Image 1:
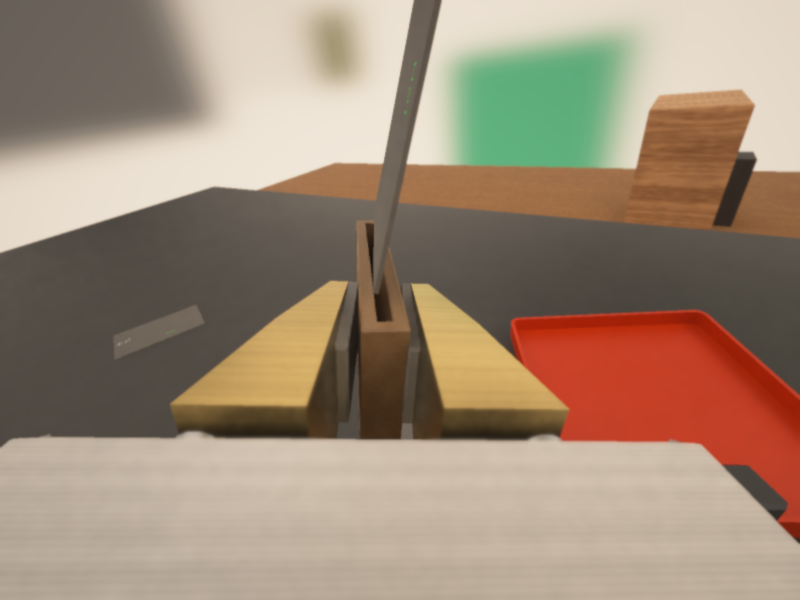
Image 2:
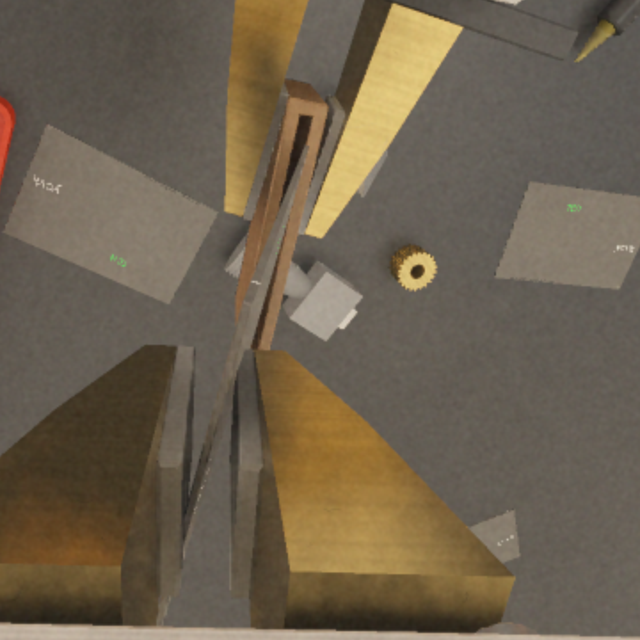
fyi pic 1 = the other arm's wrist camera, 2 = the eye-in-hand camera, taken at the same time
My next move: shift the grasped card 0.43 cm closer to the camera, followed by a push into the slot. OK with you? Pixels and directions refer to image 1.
Not yet. Swing the grasped card's rear end 9° left, pivoting on its leading end. Turn it 3° counterclockwise, as seen from its rear end. Then make that move, and guide it straight in.
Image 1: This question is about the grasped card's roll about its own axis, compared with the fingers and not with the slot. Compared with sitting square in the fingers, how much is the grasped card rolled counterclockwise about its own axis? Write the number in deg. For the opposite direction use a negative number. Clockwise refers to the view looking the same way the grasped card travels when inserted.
-11
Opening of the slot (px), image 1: [375, 258]
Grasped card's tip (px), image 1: [375, 243]
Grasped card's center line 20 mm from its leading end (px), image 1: [392, 158]
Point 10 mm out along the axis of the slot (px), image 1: [376, 216]
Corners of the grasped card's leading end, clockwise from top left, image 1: [373, 214], [376, 215], [378, 291], [373, 290]
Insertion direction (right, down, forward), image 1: [-0.06, 0.87, 0.48]
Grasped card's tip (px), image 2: [272, 265]
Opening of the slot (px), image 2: [277, 244]
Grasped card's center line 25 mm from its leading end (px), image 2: [258, 307]
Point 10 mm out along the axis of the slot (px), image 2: [279, 259]
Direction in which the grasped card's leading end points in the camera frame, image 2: [0.14, -0.48, 0.87]
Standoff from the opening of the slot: 0.22 cm
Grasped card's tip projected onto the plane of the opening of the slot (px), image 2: [272, 261]
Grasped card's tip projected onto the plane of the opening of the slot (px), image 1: [375, 251]
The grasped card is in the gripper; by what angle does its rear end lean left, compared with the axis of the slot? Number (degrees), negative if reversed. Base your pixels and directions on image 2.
9
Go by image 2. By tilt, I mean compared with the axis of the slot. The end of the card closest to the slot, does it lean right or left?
It leans right.
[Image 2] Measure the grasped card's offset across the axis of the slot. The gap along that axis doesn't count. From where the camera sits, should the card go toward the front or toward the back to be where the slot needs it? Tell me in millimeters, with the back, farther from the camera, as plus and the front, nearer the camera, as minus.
-4.0 mm
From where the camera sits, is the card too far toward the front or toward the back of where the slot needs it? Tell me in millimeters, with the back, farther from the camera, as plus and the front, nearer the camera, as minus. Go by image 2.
+4.0 mm
